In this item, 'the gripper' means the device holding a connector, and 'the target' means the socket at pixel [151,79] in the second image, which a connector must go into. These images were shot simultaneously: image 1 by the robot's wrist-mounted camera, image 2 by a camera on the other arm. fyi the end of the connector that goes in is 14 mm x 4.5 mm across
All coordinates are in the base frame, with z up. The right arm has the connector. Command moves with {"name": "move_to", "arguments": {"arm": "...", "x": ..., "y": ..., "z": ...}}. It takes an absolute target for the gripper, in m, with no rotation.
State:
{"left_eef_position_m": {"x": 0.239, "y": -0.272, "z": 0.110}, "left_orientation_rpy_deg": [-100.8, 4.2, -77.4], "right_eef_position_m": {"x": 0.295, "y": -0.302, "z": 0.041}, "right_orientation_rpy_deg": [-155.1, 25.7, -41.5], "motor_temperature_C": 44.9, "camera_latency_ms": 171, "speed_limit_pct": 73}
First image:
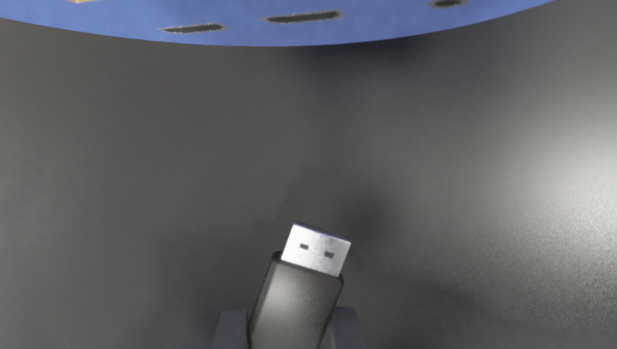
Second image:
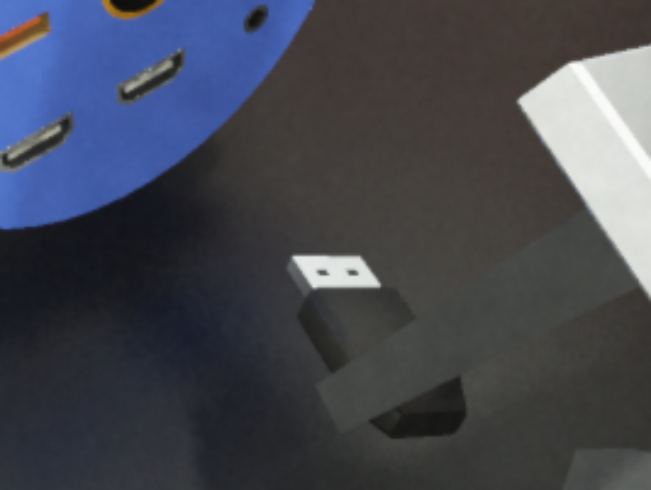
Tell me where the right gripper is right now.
{"x": 0.295, "y": -0.302, "z": 0.041}
